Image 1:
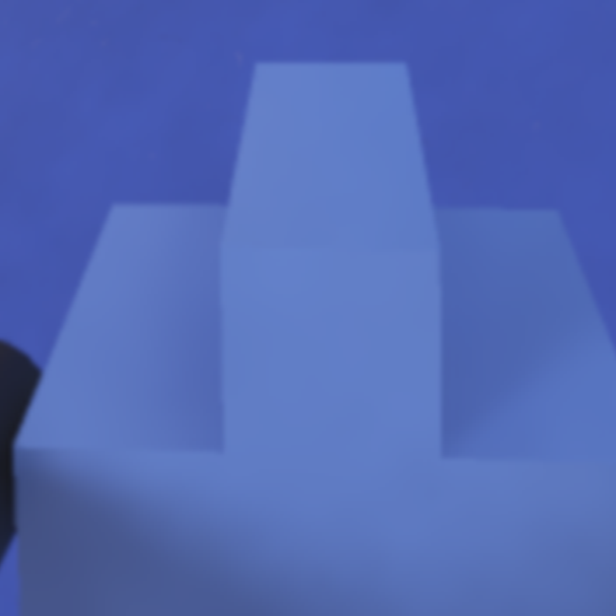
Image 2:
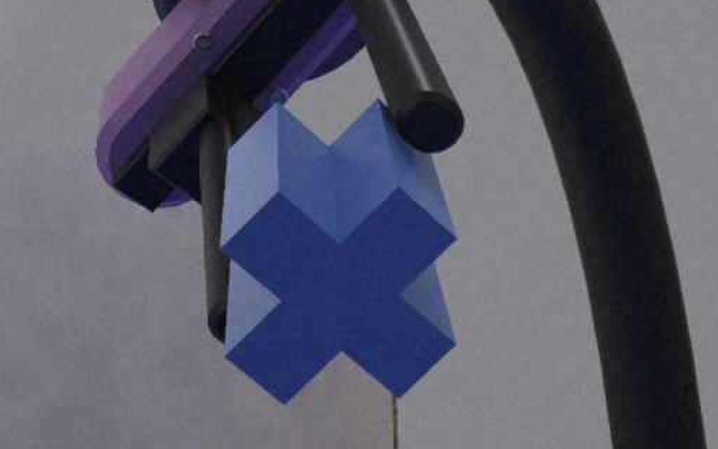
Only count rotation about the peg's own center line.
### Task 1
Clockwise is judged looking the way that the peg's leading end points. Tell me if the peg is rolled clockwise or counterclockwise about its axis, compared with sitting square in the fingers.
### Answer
Counterclockwise
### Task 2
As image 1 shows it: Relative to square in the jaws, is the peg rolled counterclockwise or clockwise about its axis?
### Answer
Counterclockwise
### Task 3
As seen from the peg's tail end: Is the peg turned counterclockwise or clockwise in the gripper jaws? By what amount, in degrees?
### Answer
3° counterclockwise
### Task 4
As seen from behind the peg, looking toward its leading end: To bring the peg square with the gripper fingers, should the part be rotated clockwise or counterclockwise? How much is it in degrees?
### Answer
3° clockwise
